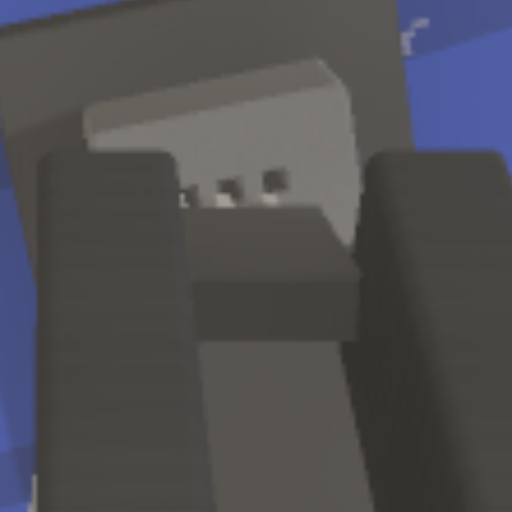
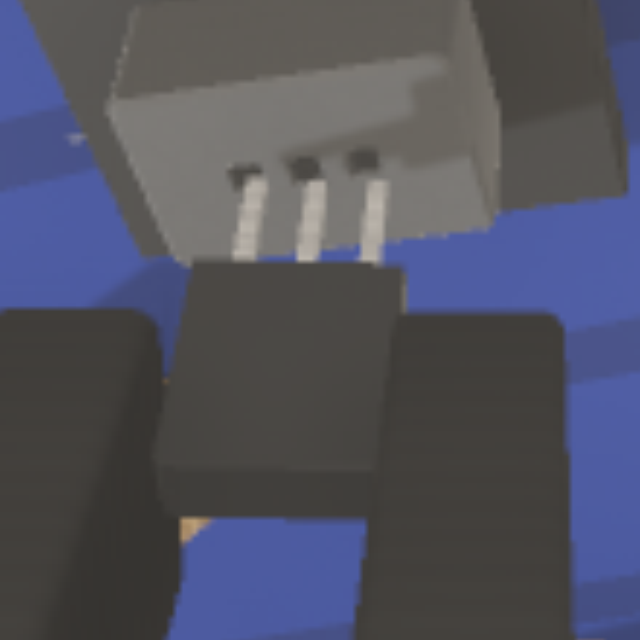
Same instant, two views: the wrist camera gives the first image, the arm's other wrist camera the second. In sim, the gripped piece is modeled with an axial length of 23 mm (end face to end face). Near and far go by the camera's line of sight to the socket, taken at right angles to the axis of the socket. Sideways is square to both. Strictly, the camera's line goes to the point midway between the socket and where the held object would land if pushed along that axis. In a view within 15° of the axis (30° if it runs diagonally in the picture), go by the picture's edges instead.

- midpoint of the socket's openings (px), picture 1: (230, 191)
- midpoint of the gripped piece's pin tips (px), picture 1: (221, 200)
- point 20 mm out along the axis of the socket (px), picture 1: (272, 281)
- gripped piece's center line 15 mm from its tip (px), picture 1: (250, 266)
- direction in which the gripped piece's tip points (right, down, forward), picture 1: [-0.03, -0.35, 0.93]
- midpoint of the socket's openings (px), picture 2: (305, 171)
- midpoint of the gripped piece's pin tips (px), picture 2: (318, 186)
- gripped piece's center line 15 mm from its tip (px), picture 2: (289, 376)
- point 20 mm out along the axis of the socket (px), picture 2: (264, 427)
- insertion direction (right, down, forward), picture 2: [0.03, -0.76, 0.65]
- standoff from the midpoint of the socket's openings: 1.6 mm
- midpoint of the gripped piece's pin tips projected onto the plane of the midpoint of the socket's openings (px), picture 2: (320, 168)
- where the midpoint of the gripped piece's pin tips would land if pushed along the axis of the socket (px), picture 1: (218, 194)
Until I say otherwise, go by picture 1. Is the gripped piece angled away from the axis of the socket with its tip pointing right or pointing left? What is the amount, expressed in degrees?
0.0°
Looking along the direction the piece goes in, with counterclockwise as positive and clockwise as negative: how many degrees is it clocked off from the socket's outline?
-11.6°
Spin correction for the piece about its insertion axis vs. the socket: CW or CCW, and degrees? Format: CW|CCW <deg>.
CCW 11.6
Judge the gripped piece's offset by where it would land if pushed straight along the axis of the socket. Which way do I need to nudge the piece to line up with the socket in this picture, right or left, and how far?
Right, 0.9 mm
